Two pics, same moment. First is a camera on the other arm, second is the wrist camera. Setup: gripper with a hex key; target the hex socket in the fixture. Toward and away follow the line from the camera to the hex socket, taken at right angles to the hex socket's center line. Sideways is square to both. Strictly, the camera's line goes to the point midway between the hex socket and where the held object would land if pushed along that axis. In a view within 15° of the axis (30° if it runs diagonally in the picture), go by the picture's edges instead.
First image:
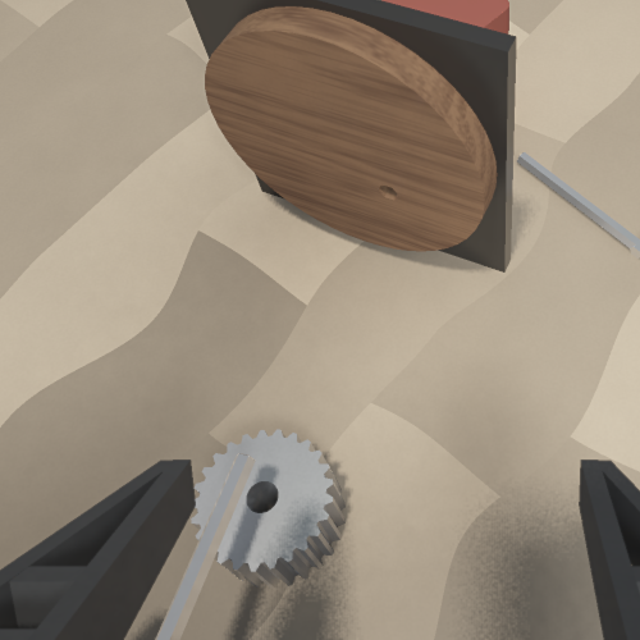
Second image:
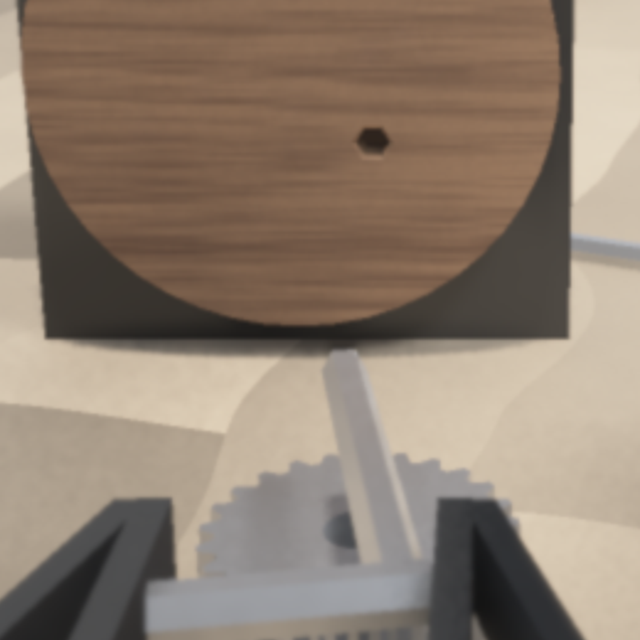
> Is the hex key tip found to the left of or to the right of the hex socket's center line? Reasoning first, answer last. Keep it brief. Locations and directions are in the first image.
Leading end at (246, 457), hex socket at (388, 192)
Gap along the axis ≈ 72.6 mm
Pushed straight in, it lands at (396, 195)
Its miss has a component of 8.9 px to the right
Scale that way ≈ 4.03 px/mm
Offset = 8.9 / 4.03 = 2.2 mm
Final answer: right
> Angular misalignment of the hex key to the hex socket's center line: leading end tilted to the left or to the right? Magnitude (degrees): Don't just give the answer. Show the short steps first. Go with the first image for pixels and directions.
Leading end at (246, 457)
30 mm back along its center line: (182, 606)
If it were straight, that would be at (163, 601)
The difference has a component of 18.2 px to the right
At about 5.44 px/mm, that's 18.2 / 5.44 = 3.3 mm
Its tail end leans asin(3.3 / 30) = 6° that way, so its leading end points to the left
Final answer: left, 6°
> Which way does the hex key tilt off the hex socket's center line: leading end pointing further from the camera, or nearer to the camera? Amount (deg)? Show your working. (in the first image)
If it were straight, the hex key would be seen about 79° from end-on
It's seen about 70° from end-on
Its tail end leans 79 - 70 = 9° nearer to the camera, so its leading end points further from the camera
Final answer: further, 9°
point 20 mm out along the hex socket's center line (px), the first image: (351, 254)
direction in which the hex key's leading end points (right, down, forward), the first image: [0.21, -0.76, 0.62]
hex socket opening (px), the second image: (372, 143)
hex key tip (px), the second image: (343, 368)
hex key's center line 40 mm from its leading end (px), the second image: (388, 546)
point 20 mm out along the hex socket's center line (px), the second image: (361, 189)
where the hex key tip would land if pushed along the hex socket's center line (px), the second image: (389, 143)
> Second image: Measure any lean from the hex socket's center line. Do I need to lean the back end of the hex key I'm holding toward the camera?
No.
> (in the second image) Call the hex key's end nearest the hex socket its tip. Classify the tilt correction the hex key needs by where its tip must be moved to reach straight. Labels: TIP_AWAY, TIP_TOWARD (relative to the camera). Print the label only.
TIP_TOWARD
